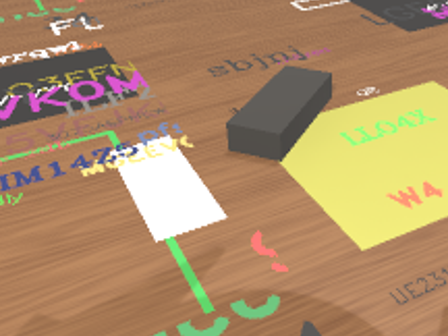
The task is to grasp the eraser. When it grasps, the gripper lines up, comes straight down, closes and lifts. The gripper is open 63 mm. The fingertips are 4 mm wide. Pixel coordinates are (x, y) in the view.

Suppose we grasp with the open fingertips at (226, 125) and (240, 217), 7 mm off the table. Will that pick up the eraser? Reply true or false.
false
